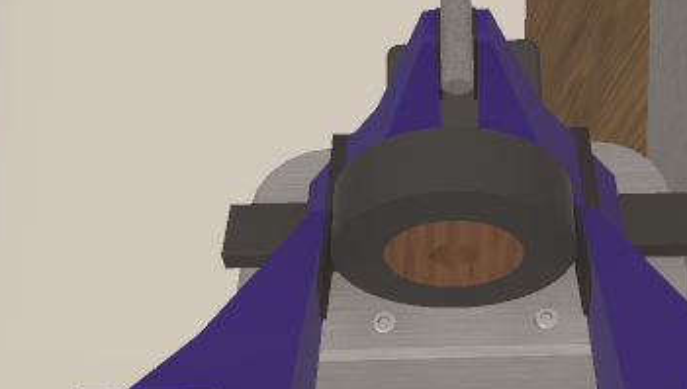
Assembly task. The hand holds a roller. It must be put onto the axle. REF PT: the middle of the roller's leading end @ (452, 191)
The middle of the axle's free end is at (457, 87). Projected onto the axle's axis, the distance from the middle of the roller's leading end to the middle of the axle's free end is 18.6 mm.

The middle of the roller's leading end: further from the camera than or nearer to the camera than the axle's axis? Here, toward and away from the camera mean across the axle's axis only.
Further

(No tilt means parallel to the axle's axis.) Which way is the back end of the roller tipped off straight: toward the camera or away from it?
The back end is tipped toward the camera.

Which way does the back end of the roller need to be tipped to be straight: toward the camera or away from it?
The back end needs to be tipped away from the camera.

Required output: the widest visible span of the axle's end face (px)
26

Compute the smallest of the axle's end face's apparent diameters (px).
15

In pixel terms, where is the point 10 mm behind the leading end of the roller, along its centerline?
(453, 246)

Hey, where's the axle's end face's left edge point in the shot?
(444, 87)

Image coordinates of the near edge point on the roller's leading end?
(451, 123)

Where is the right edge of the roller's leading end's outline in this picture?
(570, 189)

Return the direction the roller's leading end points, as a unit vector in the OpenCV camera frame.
[-0.02, -0.79, 0.61]

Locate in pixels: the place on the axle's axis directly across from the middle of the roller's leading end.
(459, 182)

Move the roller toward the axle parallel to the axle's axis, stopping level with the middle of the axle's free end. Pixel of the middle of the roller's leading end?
(451, 97)
